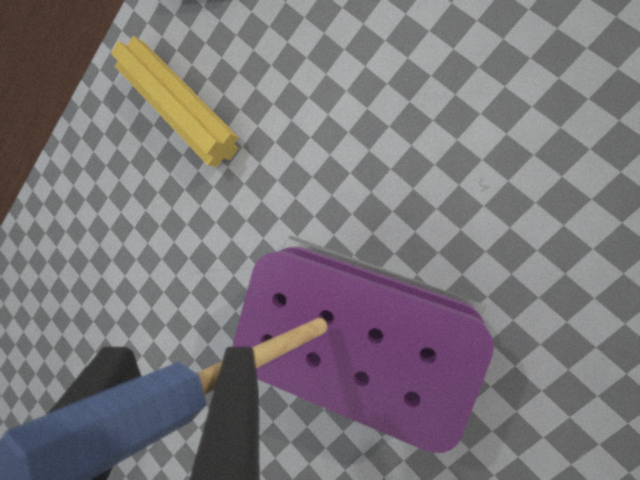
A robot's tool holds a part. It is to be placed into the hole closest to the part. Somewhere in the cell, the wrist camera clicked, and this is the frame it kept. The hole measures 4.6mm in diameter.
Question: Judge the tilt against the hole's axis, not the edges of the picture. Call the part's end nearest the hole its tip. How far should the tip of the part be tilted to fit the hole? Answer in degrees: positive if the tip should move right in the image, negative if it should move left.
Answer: -17.9°
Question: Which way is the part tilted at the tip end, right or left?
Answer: Right
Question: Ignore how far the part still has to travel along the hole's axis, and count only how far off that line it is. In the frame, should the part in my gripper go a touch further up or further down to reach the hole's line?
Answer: up
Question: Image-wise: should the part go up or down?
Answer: Up
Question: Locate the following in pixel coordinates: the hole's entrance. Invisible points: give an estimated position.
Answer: [326, 317]
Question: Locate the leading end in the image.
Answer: [320, 325]
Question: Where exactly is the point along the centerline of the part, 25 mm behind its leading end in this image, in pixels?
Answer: [259, 355]
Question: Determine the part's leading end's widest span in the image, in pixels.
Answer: 16
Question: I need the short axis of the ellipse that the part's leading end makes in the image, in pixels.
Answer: 13
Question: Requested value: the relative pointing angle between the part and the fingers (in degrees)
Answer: 40.4
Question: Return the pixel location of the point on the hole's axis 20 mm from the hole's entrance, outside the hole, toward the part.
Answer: [306, 340]
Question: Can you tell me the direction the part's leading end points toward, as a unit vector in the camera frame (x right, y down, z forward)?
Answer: [0.53, -0.08, 0.84]
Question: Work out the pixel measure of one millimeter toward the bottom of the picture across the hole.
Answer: 3.4
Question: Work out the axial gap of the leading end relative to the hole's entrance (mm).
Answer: 6
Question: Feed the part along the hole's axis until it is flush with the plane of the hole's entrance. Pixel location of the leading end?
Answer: [325, 319]
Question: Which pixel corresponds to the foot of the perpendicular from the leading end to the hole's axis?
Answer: [320, 323]
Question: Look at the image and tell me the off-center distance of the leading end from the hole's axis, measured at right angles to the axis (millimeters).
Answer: 1
